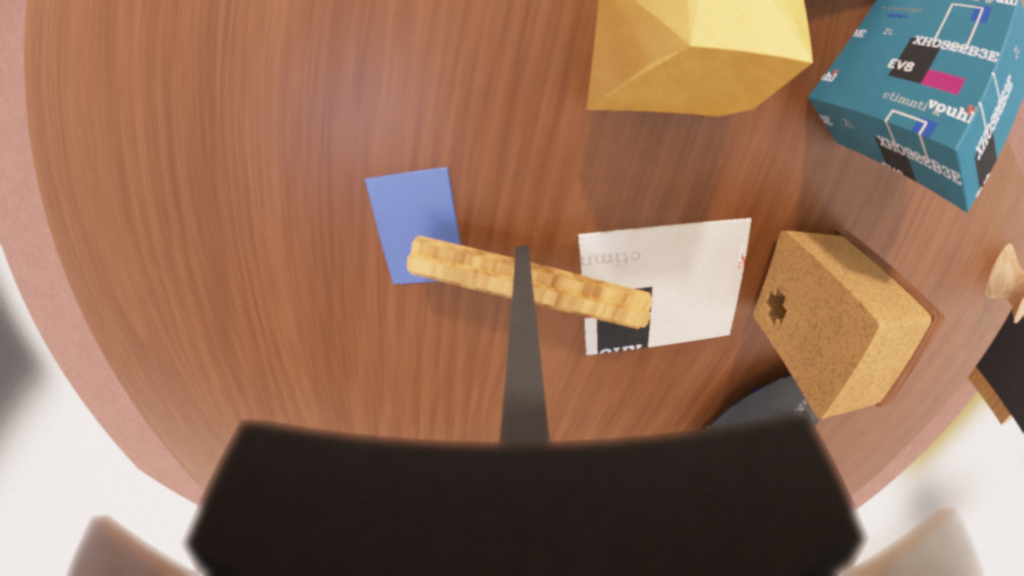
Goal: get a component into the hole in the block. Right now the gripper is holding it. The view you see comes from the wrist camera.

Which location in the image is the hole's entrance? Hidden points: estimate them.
(775, 307)

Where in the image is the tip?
(645, 311)

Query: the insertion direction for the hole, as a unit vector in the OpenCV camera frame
[1.00, 0.00, -0.05]

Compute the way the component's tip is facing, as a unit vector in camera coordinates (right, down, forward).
[0.97, 0.24, 0.03]

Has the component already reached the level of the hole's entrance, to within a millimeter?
No

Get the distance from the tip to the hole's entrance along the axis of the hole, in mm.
69.5 mm

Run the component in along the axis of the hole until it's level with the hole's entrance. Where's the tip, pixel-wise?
(780, 308)

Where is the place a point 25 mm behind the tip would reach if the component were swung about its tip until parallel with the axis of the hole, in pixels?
(585, 312)

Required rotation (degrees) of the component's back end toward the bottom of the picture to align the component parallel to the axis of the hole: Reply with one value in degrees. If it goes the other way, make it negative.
13

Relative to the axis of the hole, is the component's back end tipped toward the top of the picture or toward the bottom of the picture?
Up

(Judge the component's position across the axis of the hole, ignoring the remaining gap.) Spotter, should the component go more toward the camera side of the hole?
No

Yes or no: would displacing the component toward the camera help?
No

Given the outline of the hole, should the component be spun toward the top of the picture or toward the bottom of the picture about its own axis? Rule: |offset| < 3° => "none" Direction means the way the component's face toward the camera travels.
none

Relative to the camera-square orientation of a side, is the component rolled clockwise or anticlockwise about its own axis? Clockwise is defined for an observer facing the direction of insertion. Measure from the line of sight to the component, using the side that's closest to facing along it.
Clockwise

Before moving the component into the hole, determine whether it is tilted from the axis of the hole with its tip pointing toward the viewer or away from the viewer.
Away
